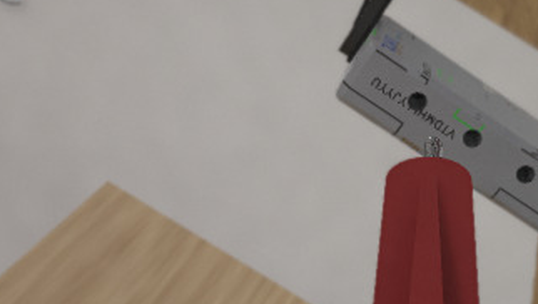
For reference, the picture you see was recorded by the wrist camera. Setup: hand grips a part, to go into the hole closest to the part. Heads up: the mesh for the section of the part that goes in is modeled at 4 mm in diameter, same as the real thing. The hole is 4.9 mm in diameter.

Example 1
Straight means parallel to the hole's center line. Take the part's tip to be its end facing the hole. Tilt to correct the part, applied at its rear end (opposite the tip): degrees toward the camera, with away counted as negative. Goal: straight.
13°
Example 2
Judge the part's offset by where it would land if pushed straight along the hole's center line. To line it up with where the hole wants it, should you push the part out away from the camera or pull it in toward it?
Pull in
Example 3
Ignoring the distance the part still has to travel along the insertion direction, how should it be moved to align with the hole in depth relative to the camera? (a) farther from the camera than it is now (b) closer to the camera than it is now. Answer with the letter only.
b
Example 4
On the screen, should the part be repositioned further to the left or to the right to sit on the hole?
It should be repositioned further to the left.
